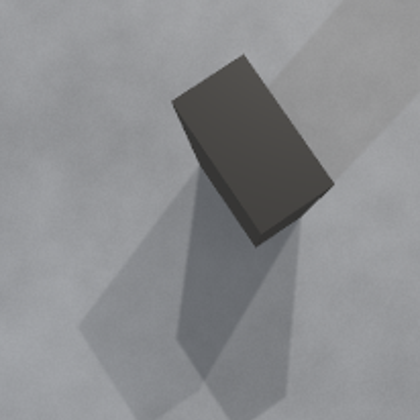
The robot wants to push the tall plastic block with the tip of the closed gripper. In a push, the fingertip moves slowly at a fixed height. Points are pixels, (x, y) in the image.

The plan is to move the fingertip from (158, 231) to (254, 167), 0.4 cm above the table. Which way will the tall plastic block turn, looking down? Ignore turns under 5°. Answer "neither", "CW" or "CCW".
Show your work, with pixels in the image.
In the image, it goes mostly right.
The center of mass is at (251, 172). Projected to the push's height, it's at (250, 189).
The push's line passes above the center of mass.
Pushing right, above the center of mass, turns it clockwise.
Answer: CW
